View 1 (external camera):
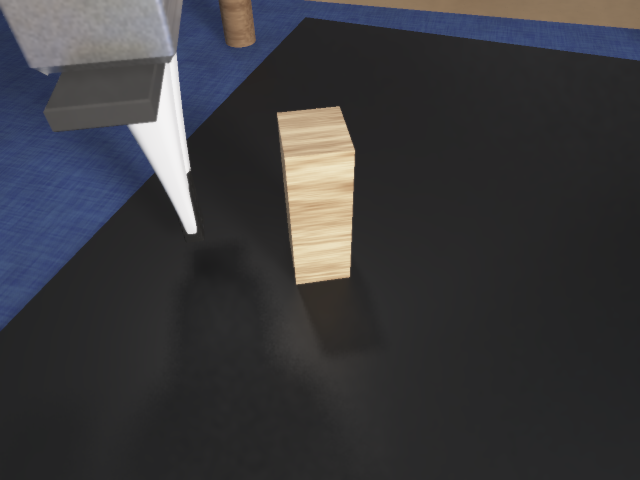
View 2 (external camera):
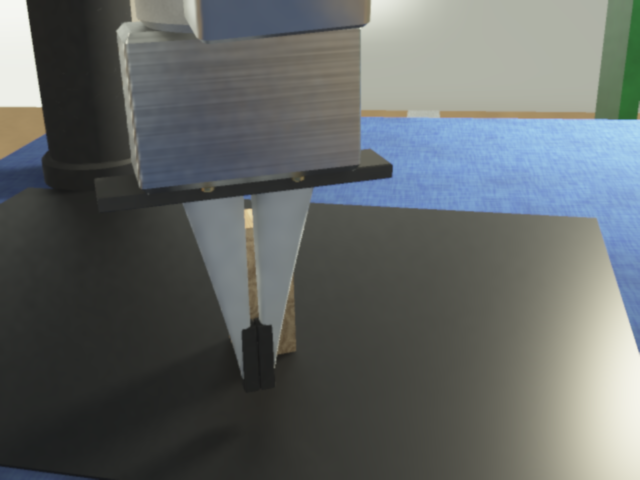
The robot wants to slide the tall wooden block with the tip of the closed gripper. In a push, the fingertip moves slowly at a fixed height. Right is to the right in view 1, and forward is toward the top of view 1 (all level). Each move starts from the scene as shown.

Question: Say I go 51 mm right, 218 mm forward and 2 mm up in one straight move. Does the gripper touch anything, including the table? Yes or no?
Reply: No

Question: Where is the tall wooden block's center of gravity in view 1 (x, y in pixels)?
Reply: (316, 201)

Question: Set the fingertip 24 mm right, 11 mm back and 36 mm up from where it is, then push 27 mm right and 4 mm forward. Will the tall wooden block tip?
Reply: Yes.
